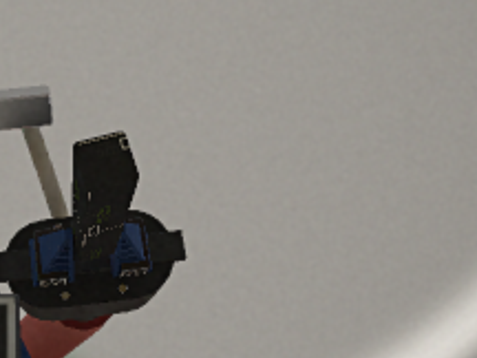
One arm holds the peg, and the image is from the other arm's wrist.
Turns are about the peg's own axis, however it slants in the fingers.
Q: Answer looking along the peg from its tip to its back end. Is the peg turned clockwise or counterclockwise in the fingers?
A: Counterclockwise

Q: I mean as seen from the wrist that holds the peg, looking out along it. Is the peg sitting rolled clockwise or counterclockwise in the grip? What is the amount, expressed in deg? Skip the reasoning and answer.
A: Clockwise, 7.8°

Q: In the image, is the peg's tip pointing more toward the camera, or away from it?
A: Toward

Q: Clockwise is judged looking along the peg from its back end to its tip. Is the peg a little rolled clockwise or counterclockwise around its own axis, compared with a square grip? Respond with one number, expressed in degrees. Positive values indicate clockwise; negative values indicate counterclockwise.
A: 7.8
